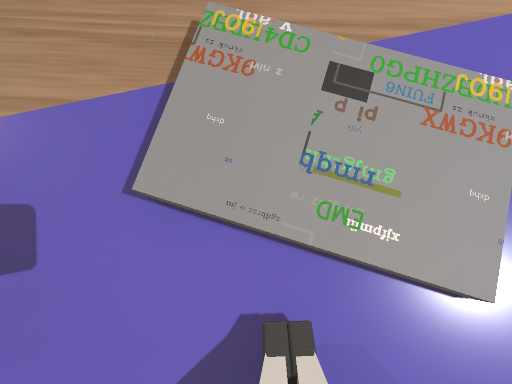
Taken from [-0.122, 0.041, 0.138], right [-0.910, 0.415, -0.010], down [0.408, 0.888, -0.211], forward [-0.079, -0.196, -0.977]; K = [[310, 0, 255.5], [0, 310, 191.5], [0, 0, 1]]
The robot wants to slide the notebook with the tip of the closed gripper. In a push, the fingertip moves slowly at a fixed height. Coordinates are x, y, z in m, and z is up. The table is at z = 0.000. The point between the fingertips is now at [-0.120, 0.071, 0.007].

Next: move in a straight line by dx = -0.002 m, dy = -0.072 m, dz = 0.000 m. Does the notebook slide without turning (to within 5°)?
No.

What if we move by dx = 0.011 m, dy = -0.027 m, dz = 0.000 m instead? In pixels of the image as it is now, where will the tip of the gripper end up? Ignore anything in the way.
[233, 279]

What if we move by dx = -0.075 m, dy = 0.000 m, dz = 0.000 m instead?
[451, 251]

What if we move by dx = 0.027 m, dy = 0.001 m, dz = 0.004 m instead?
[222, 370]
